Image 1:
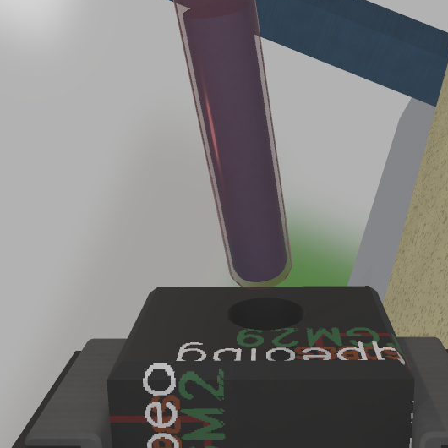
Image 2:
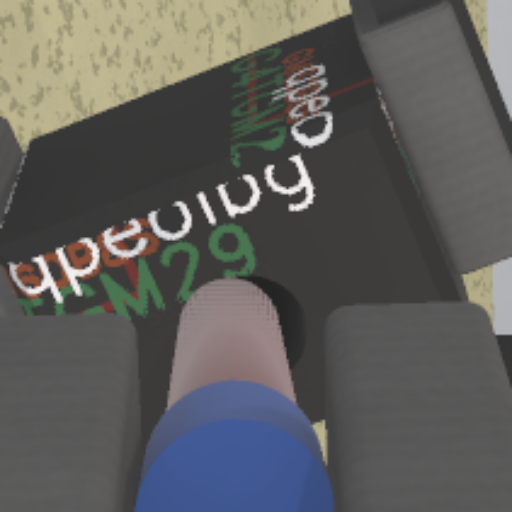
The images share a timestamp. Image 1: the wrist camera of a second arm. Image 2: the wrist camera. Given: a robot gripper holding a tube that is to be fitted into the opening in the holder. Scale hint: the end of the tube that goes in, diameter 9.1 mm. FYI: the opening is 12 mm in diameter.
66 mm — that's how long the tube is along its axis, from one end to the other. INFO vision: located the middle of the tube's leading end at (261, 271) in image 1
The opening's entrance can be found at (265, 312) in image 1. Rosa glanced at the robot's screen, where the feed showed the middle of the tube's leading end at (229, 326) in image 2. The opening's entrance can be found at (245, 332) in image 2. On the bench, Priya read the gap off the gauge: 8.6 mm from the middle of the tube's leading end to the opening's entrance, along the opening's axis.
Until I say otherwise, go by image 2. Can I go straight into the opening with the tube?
No. Tilt the tube's back end 17° away from the camera, pivoting on its leading end. Move the tube 0.0015 m right and 0.0048 m away from the camera. Then guide it straight in.

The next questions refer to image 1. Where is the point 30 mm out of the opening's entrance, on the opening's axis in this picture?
(263, 116)

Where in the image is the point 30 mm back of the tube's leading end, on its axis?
(226, 67)

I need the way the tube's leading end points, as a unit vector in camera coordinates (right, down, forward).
[0.14, 0.86, 0.50]

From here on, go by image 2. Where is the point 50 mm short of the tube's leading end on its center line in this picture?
(233, 451)

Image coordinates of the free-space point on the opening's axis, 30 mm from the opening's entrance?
(246, 502)

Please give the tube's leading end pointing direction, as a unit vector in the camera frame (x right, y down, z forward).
[-0.06, 0.05, 1.00]

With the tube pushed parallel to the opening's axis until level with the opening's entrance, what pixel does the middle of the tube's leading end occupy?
(229, 286)

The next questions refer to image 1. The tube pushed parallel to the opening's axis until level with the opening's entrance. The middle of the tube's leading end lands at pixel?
(262, 327)

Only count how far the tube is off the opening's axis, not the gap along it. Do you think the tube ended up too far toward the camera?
Yes
